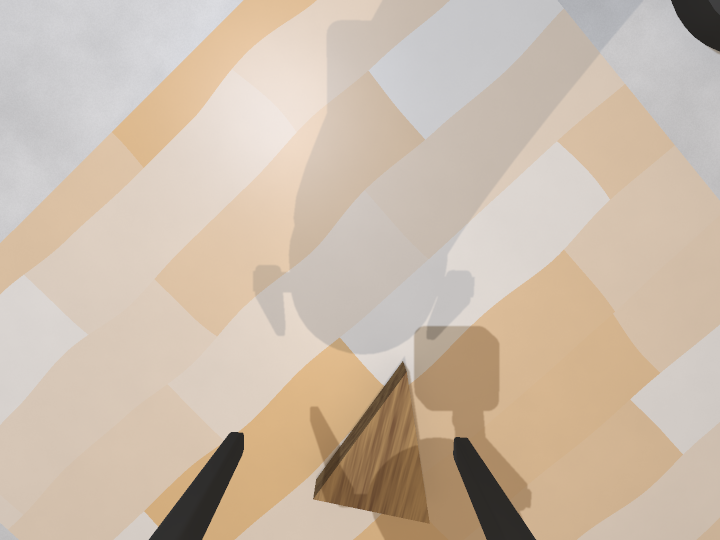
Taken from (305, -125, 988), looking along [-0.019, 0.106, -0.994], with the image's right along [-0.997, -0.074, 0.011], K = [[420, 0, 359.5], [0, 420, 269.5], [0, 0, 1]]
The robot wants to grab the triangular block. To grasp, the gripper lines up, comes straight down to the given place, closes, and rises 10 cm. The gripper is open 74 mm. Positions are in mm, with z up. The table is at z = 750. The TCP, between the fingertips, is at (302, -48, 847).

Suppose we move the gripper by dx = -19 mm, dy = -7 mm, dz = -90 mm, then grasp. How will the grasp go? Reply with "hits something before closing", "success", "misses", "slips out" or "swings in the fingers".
misses

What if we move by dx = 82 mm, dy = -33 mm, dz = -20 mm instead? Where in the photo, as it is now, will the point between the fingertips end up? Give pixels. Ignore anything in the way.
(146, 323)

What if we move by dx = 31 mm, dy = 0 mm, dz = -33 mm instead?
(277, 399)
